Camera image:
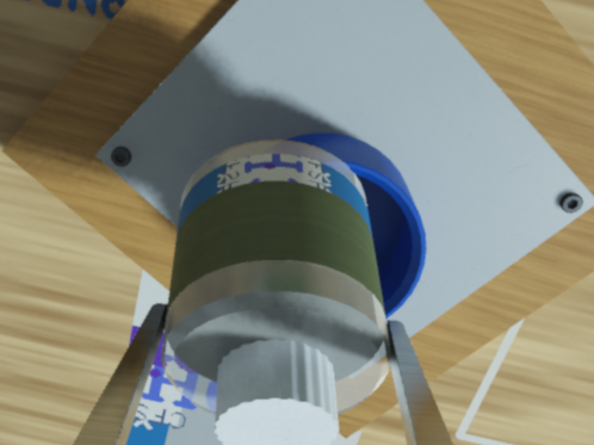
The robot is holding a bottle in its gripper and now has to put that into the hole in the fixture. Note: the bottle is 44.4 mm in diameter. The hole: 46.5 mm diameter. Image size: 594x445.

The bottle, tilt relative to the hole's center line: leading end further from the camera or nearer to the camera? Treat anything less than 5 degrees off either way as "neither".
nearer

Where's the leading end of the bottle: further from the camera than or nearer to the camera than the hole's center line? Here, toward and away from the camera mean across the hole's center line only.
nearer

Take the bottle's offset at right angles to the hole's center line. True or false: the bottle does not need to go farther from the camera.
False

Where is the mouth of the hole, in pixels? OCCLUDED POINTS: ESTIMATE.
(323, 255)

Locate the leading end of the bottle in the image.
(272, 208)

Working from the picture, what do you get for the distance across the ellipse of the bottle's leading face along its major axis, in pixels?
167

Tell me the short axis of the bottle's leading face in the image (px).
122

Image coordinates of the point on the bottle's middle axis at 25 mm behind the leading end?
(273, 287)

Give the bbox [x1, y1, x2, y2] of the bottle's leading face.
[189, 142, 356, 263]

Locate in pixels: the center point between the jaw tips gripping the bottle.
(275, 319)

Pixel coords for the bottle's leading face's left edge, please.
(190, 212)

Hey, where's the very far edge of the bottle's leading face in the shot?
(276, 264)

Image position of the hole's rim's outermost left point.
(234, 258)

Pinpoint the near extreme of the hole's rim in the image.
(321, 172)

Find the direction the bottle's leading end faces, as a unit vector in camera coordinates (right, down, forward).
[0.03, -0.71, 0.71]

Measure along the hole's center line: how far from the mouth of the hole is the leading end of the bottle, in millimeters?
6.7 mm

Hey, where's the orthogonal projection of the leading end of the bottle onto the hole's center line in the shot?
(324, 268)

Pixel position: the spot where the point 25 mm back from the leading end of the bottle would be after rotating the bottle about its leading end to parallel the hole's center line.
(270, 257)

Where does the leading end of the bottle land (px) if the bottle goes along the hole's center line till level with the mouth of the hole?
(273, 197)

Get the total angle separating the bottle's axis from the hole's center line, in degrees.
19.0
